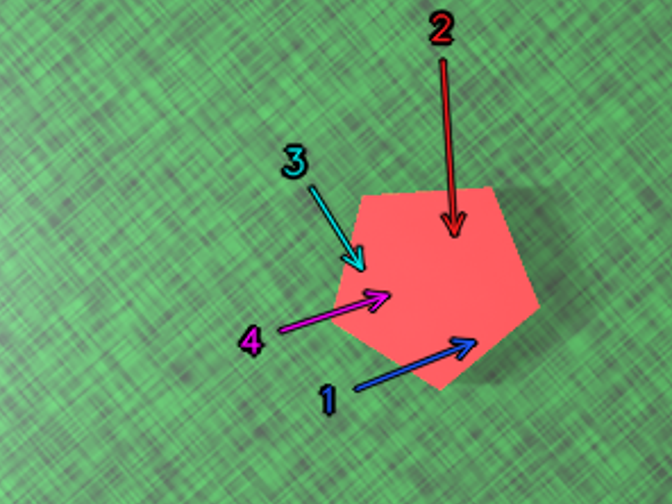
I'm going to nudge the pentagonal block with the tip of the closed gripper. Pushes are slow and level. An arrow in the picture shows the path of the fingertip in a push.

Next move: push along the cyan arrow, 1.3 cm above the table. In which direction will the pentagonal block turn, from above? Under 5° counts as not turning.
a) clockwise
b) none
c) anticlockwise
c
